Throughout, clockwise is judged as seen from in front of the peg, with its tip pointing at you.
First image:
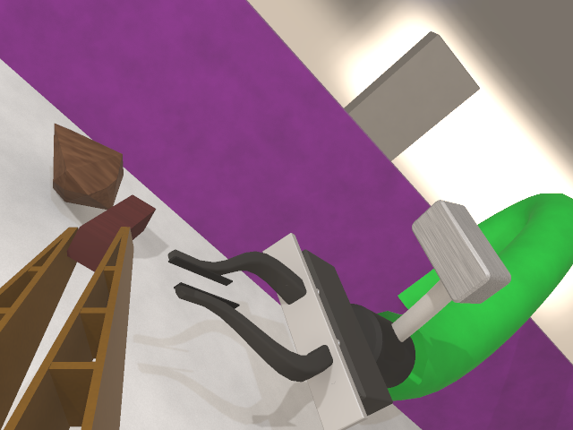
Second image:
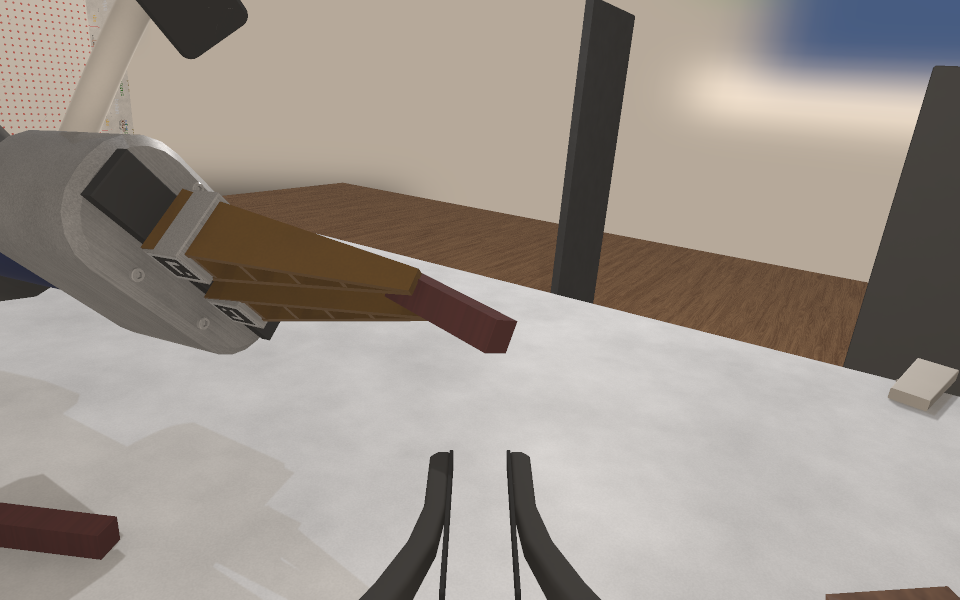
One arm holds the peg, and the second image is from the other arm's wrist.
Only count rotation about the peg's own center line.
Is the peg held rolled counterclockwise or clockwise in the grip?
Counterclockwise
